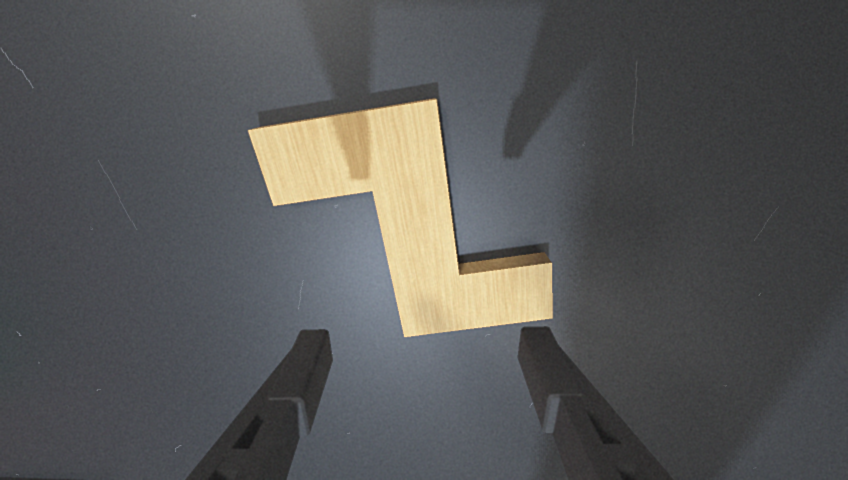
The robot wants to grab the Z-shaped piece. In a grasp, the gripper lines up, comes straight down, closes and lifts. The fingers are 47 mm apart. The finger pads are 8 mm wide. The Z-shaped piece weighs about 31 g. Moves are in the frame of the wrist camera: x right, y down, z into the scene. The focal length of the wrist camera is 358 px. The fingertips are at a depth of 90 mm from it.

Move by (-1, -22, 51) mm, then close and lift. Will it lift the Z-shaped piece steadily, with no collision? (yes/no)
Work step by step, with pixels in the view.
Open fingertips: (362, 252) and (482, 250)
Their height above the table: 16 mm
Way in: clear.
Between the pads: nothing. They close 6 mm short of it.
Answer: no
